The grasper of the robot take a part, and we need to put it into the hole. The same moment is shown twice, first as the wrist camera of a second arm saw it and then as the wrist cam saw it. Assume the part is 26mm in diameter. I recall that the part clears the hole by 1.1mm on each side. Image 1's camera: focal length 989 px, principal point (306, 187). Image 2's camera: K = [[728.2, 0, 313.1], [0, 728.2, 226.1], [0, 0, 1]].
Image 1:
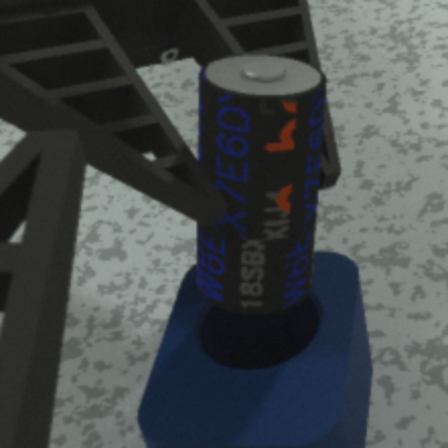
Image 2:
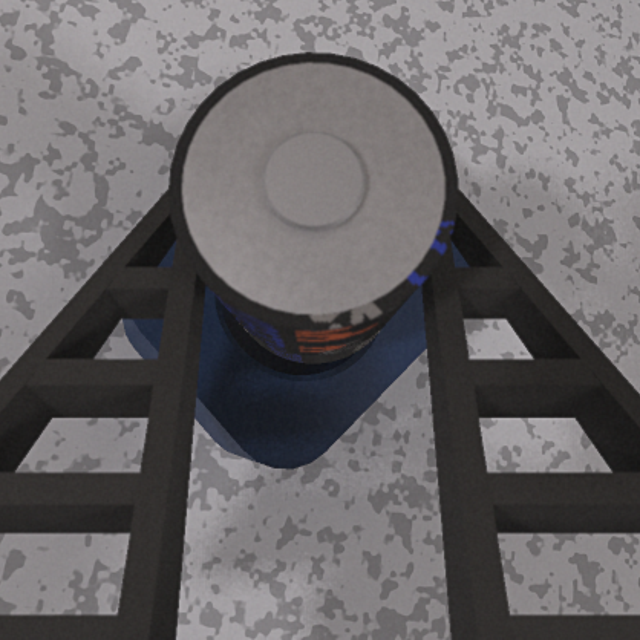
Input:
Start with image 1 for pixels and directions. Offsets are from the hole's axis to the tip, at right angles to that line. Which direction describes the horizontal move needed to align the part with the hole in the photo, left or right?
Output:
Left
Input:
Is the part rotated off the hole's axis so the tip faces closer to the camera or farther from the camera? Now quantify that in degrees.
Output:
8 degrees closer
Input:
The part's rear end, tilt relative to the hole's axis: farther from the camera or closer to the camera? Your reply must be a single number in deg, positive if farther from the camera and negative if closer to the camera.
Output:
8
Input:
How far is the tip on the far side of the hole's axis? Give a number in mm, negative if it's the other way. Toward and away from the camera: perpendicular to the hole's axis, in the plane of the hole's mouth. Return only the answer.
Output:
0.5
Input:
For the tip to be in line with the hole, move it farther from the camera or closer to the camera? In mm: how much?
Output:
0.5 mm closer
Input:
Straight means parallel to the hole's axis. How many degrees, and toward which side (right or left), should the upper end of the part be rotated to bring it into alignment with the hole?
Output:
13° to the left
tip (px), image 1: (254, 283)
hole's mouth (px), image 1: (258, 321)
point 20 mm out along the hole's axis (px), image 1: (243, 256)
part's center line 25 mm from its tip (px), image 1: (258, 184)
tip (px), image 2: (313, 279)
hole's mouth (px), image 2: (302, 290)
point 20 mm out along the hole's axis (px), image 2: (336, 269)
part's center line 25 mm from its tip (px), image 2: (313, 244)
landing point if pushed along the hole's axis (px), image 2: (296, 290)
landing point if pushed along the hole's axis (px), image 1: (262, 319)
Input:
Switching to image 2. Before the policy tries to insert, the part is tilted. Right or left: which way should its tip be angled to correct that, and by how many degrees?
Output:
Left, 15 degrees
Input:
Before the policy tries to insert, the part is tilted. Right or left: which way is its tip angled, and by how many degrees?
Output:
Right, 15 degrees
